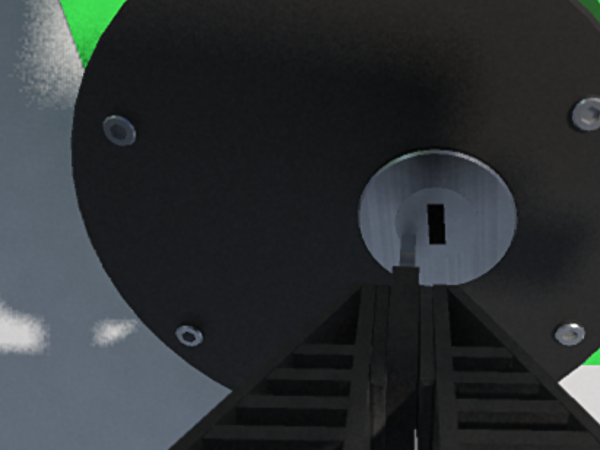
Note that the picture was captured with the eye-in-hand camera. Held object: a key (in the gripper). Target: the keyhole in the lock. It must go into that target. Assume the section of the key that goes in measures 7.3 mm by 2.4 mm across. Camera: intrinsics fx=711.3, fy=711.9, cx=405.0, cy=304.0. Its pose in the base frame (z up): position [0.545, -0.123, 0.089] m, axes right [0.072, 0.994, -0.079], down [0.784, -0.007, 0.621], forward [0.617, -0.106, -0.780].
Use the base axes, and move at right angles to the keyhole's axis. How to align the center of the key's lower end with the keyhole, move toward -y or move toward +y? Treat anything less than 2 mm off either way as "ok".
+y
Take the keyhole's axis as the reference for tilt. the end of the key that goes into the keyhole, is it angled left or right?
left
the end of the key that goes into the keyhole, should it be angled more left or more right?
right
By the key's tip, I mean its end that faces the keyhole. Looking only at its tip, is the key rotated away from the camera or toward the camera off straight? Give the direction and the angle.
Away from the camera, 4°
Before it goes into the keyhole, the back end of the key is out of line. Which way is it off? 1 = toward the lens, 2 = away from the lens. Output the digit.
1
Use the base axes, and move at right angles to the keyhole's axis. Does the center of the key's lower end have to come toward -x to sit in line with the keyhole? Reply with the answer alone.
yes
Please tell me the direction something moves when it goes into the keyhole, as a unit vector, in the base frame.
[0.00, 0.00, -1.00]
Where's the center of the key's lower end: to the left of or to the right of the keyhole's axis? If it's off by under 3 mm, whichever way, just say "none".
left
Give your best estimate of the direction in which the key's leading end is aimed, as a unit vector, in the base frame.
[0.06, -0.06, -1.00]
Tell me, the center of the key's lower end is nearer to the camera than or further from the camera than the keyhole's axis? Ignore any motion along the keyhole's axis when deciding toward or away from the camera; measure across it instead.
further
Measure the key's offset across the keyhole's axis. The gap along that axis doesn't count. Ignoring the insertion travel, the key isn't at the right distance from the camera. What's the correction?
Bring it closer to the camera.
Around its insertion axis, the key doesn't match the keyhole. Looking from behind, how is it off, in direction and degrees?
Clockwise by 5°
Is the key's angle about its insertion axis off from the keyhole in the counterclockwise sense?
No.
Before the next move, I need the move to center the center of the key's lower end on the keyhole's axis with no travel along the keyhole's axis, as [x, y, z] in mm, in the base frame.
[-2.7, 4.7, 0.0]
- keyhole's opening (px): [436, 224]
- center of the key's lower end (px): [408, 240]
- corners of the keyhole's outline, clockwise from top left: [426, 203], [444, 203], [445, 244], [429, 244]
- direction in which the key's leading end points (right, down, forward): [0.02, -0.57, 0.82]
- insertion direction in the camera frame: [0.08, -0.62, 0.78]
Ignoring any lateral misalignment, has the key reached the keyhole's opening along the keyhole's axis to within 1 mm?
yes
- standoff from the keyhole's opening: 0 mm
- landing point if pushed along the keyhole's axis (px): [408, 239]
